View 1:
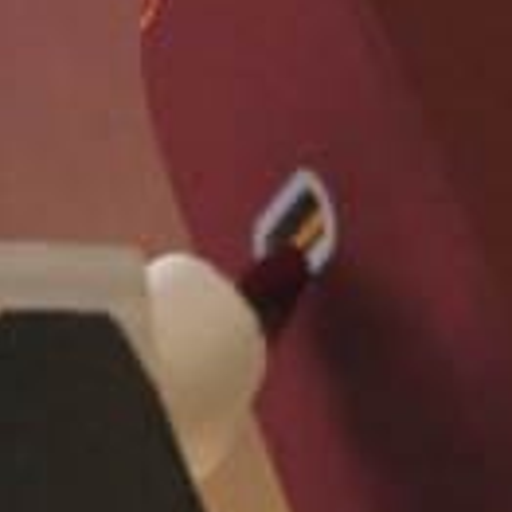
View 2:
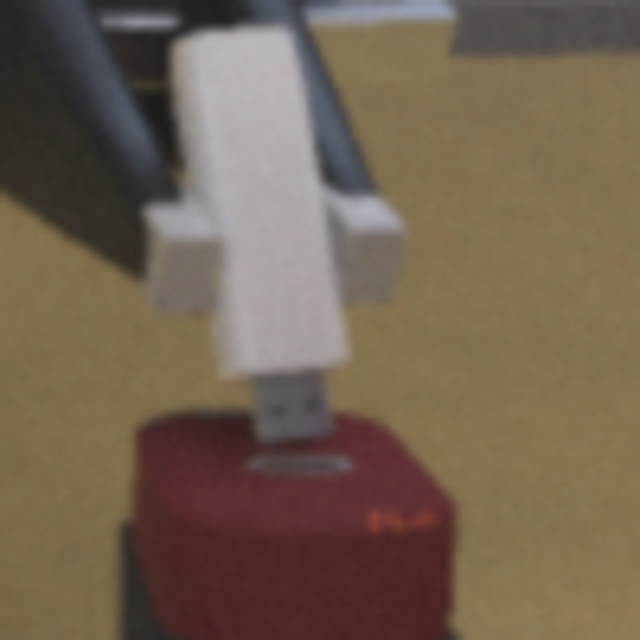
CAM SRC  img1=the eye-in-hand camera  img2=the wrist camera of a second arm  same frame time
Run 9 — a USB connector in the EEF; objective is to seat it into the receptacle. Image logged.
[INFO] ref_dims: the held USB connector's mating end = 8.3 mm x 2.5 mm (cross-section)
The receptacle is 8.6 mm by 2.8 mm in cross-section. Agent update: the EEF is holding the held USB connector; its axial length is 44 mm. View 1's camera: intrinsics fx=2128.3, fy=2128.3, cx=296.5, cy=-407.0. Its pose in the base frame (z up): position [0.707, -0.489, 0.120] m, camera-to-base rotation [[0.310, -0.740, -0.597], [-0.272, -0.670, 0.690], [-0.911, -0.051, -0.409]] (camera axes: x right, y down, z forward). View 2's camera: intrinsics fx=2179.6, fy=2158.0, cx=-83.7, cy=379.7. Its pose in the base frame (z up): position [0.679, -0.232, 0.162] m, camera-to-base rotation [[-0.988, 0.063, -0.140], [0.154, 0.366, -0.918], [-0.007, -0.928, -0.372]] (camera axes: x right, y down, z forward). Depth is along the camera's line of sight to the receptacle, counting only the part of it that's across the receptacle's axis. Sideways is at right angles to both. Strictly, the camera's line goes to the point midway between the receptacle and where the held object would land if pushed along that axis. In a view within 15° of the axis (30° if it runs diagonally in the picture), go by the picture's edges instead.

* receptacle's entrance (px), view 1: (294, 236)
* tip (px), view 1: (280, 292)
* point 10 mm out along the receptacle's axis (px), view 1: (133, 278)
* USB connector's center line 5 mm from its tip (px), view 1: (220, 338)
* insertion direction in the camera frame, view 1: [0.86, -0.07, 0.50]
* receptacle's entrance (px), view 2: (299, 465)
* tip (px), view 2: (296, 439)
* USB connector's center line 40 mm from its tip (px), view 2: (236, 75)
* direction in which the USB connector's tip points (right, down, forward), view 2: [0.14, 0.98, -0.13]
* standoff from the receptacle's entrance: 2 mm
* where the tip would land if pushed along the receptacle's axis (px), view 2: (295, 458)
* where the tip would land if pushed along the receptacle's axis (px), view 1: (312, 284)
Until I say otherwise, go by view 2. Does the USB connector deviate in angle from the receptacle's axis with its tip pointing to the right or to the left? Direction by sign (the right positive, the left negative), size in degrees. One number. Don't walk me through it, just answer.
+11
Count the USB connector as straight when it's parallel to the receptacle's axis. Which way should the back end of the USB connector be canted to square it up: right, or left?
It should be canted right.
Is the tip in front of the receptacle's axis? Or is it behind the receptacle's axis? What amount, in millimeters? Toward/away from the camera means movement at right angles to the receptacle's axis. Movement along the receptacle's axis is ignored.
behind, 3 mm
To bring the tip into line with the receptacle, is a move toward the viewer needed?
yes
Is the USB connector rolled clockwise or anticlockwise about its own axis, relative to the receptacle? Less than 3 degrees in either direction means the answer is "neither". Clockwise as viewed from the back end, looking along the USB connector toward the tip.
anticlockwise
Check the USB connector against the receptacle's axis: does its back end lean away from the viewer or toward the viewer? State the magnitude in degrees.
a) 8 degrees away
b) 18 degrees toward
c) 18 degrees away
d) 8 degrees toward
c
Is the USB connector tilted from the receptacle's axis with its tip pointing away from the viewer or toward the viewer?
toward
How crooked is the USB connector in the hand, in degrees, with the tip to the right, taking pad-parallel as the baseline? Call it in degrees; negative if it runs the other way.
+3
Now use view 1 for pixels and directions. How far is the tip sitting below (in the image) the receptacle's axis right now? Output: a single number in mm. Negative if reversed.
+3
